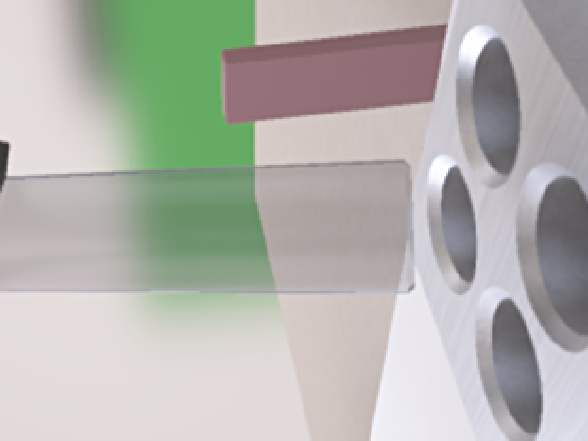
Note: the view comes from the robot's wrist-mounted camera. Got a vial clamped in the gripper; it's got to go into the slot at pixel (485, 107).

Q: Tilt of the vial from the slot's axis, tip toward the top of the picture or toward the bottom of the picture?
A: Down
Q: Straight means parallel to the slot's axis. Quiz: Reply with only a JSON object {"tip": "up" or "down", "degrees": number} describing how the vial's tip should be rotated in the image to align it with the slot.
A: {"tip": "up", "degrees": 4.1}
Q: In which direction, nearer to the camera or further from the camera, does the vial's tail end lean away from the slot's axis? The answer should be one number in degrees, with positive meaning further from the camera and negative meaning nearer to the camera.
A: +16.4
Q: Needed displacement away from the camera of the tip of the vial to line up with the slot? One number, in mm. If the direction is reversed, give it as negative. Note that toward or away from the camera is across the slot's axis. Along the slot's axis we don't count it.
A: +2.2
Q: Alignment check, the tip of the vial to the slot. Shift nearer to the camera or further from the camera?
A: Further
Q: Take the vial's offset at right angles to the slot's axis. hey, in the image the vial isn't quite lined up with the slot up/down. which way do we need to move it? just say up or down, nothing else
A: up
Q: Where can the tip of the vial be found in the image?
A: (413, 226)
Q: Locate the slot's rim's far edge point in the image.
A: (460, 114)
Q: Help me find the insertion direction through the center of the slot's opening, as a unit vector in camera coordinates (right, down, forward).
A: [0.99, -0.11, -0.05]
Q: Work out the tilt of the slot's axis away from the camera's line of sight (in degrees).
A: 69.2
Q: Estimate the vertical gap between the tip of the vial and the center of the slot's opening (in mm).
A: 13.7
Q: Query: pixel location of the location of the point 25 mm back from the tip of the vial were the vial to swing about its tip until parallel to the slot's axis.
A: (251, 243)
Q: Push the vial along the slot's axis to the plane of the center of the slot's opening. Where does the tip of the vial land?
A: (502, 217)
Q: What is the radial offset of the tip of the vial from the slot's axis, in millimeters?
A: 17.4
